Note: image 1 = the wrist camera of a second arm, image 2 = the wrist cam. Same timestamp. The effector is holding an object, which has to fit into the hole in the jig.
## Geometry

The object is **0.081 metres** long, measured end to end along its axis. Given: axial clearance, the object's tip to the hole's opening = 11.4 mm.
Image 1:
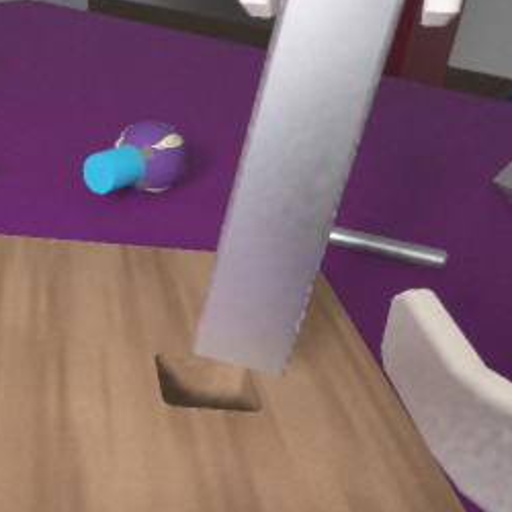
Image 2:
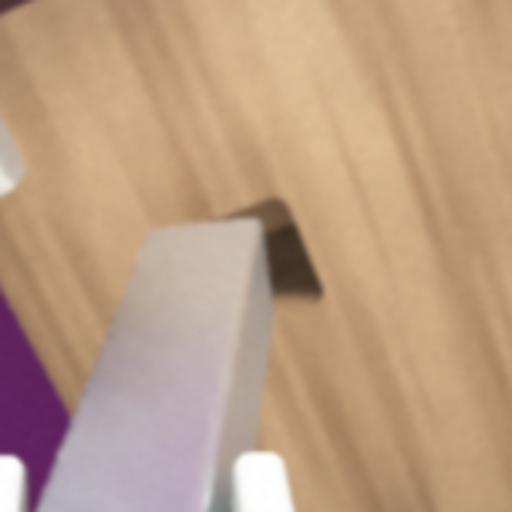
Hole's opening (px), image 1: [206, 381]
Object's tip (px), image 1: [241, 342]
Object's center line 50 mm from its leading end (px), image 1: [326, 45]
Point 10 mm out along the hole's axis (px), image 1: [216, 332]
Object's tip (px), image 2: [210, 277]
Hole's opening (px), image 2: [248, 269]
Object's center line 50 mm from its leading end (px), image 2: [156, 485]
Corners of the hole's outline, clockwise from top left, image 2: [168, 238], [283, 192], [328, 300], [216, 341]
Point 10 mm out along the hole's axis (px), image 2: [247, 298]
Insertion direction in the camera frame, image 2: [0.08, -0.51, 0.86]
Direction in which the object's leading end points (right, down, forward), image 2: [0.14, -0.52, 0.84]
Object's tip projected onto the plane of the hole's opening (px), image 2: [214, 245]
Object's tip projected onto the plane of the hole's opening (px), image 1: [229, 399]
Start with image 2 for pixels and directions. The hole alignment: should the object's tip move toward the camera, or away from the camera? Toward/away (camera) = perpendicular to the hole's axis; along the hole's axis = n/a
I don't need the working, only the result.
Away
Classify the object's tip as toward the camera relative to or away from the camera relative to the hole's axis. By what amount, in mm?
Toward, 3.2 mm
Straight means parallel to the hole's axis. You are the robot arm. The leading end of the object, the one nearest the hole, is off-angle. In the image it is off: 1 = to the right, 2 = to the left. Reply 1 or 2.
1
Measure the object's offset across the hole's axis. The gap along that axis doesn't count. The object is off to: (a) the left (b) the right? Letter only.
a
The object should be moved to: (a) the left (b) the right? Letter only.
b
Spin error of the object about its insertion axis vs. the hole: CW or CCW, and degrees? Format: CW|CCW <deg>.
CW 15
